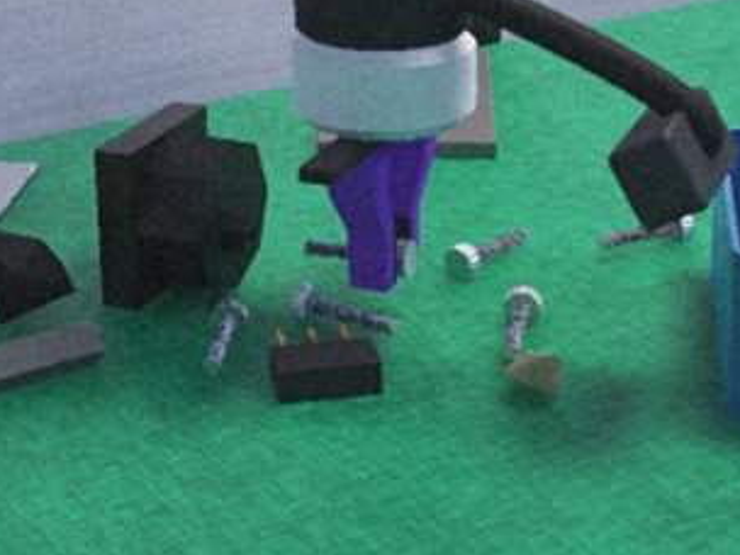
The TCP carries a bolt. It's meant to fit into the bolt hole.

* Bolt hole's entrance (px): (253, 236)
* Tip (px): (307, 247)
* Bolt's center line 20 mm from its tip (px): (354, 253)
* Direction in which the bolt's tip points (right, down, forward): [-0.89, -0.05, 0.46]
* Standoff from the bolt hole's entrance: 23.3 mm
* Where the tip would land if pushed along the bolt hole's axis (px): (253, 238)

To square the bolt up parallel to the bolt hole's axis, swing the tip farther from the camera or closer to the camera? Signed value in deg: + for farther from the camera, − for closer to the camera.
-1

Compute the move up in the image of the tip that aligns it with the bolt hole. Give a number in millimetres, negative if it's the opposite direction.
1.1
